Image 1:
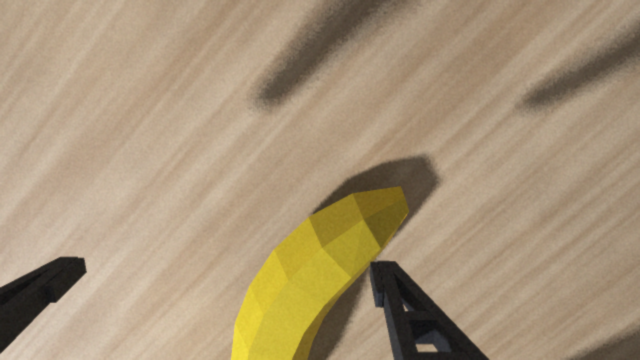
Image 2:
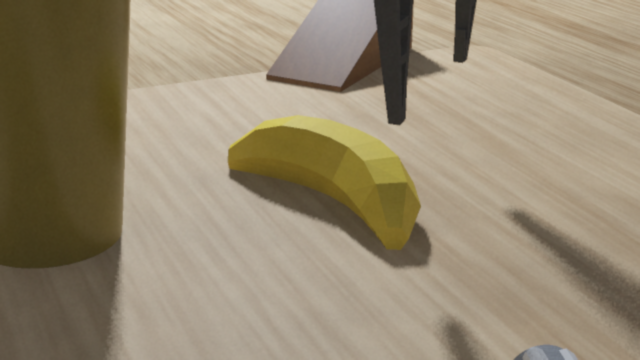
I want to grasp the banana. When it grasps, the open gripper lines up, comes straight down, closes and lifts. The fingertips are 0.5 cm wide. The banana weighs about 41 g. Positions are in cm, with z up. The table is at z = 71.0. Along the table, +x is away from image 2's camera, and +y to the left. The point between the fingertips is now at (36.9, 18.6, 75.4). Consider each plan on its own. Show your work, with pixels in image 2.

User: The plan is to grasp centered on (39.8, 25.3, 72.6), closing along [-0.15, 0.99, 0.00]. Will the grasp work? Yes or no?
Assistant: Open fingertips: (174, 135) and (348, 126)
Their height above the table: 1.6 cm
Way in: clear.
The fingers overlap it by 0.6 cm from their tips.
They only catch its edge, so the first finger pushes it aside.
Answer: No

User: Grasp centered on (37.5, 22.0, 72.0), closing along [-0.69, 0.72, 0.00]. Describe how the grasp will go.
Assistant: Open fingertips: (272, 190) and (402, 141)
Their height above the table: 1.0 cm
Way in: clear.
The fingers overlap it by 1.6 cm from their tips.
Width at the pads: 2.8 cm
Once gripped, the pads press on it head-on.
Weight: about 41 g
Center of mass: (334, 167), 0.6 cm horizontally from the middle of where it's gripped
The pads can hold that.
Answer: It's held firmly, and lifts cleanly.

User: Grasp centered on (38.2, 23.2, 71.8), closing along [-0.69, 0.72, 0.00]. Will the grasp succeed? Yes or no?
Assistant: Open fingertips: (243, 187) and (373, 139)
Their height above the table: 0.8 cm
Way in: clear.
The fingers overlap it by 1.7 cm from their tips.
Width at the pads: 2.9 cm
Once gripped, the pads press on it about 5° from head-on.
Weight: about 41 g
Center of mass: (334, 167), 1.8 cm horizontally from the middle of where it's gripped
The pads can hold that.
Answer: Yes

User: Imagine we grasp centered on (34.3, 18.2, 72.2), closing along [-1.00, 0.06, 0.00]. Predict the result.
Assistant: Open fingertips: (451, 236) and (440, 154)
Their height above the table: 1.2 cm
Way in: clear.
Between the pads: nothing. They close 0.8 cm to the side of it.
Answer: The fingers miss it, and close on air.

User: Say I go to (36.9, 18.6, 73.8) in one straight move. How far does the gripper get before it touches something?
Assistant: Path of the gripper's tip: (431, 88) to (429, 125)
Height above the table: 4.4 cm to 2.8 cm
Nothing is in the way.
Answer: All the way
